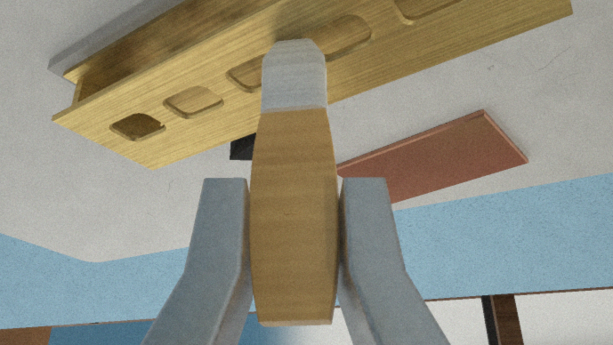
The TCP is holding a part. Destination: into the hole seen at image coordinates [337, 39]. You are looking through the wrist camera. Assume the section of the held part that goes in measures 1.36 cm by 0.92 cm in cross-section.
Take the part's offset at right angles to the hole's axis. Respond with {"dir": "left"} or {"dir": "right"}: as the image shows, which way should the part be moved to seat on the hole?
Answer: {"dir": "right"}

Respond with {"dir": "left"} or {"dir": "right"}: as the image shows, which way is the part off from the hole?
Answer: {"dir": "left"}

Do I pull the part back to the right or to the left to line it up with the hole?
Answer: right

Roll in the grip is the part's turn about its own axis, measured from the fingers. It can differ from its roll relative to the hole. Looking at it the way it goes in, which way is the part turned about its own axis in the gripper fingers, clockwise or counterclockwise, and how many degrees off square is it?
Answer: 9° counterclockwise

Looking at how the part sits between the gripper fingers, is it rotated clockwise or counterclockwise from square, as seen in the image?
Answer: Counterclockwise

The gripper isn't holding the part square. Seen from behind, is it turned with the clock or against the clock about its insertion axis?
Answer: It's turned against the clock.

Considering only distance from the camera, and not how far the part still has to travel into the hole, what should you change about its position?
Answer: Move it closer to the camera

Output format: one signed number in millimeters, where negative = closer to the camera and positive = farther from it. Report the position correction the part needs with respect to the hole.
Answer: -2

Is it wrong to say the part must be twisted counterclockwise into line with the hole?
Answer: No
